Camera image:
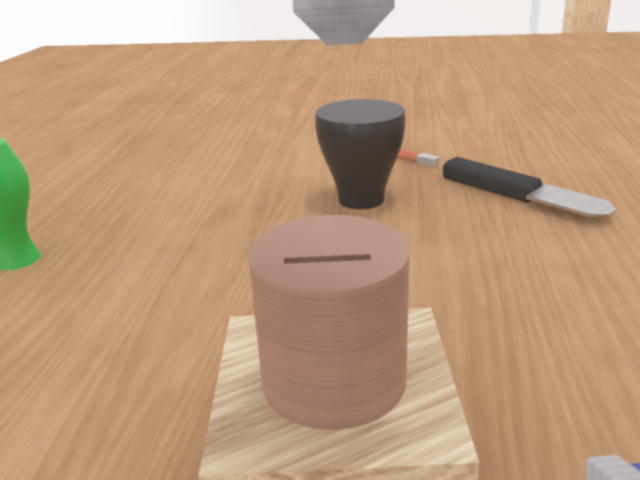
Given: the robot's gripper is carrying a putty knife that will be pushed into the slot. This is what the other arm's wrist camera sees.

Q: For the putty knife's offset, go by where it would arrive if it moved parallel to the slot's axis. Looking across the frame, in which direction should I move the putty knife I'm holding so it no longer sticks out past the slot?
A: To the left.
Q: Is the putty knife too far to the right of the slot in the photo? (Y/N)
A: Y
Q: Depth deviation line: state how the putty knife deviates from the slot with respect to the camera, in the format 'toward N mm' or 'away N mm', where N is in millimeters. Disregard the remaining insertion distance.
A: toward 5 mm
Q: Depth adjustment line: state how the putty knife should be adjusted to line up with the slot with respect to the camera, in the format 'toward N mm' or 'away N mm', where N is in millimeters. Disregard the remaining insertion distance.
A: away 5 mm
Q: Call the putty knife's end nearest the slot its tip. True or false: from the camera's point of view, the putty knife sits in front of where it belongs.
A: True
